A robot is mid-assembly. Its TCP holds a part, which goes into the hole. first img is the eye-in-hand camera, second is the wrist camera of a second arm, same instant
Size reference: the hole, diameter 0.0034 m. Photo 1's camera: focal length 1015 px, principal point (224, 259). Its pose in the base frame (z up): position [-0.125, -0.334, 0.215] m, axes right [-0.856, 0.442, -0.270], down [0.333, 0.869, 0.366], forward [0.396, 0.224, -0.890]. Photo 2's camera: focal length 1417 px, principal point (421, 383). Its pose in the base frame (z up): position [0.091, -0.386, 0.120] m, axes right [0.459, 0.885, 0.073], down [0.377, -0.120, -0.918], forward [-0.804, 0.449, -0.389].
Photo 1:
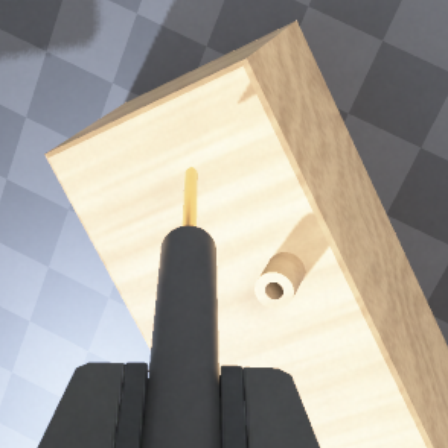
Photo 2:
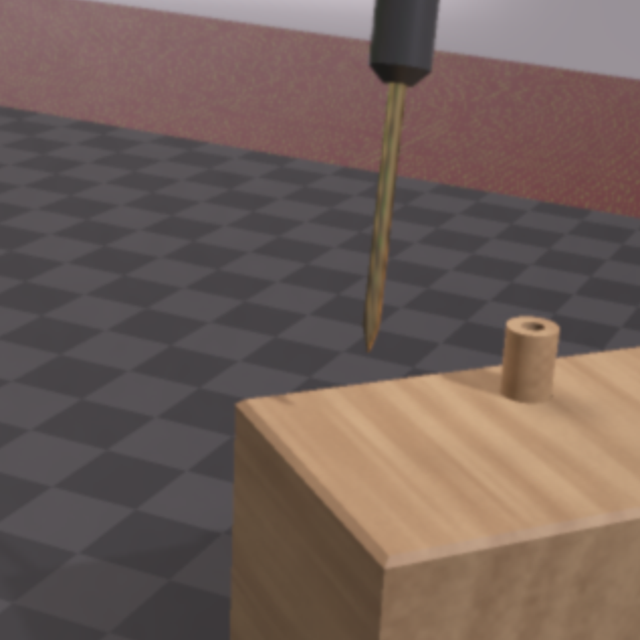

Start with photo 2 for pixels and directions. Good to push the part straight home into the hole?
Not yet. Tilt the part's tail end 16.7° nearer to the camera, pivoting on its leading end. Shift the part 21.1 mm to the right and 16.1 mm further from the camera. Then push it straight in.
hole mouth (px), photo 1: (274, 290)
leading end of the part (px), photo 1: (191, 167)
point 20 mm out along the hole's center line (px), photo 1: (246, 339)
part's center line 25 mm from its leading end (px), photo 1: (189, 223)
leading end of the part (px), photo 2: (368, 352)
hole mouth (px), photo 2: (533, 326)
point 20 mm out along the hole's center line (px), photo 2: (548, 182)
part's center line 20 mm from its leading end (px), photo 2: (386, 191)
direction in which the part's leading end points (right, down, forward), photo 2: [-0.11, 0.99, 0.11]
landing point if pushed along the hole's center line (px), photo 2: (367, 356)
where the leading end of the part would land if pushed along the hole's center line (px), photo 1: (192, 166)
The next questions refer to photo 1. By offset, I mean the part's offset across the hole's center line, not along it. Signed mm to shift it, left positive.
-14.9 mm
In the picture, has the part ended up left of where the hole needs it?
Yes
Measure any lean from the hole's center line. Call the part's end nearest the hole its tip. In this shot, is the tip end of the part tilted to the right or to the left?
It's tilted to the left.
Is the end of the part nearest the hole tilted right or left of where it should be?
left
